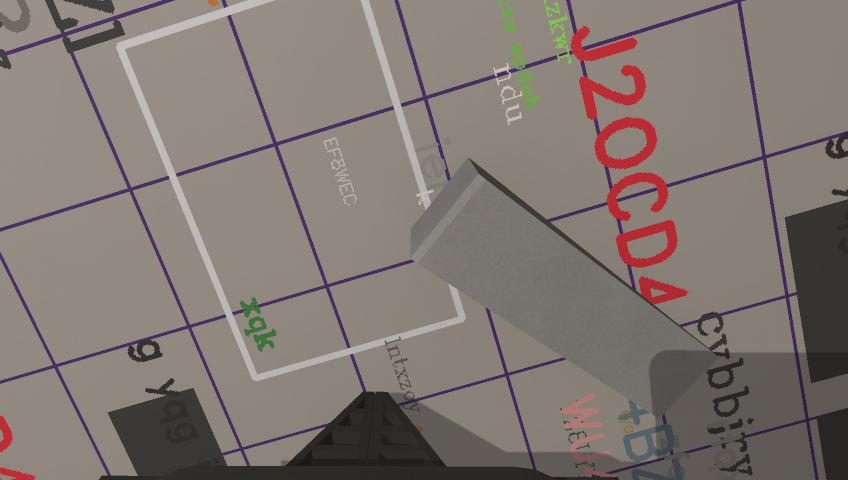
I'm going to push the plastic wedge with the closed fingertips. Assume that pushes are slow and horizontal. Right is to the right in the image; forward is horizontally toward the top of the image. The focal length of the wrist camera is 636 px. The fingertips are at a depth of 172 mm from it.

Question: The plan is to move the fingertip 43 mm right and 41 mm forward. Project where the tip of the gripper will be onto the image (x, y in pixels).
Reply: (540, 253)

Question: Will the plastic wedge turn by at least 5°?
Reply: Yes.

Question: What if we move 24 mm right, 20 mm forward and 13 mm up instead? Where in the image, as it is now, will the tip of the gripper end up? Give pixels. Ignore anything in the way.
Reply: (467, 352)

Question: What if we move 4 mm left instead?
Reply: (361, 400)
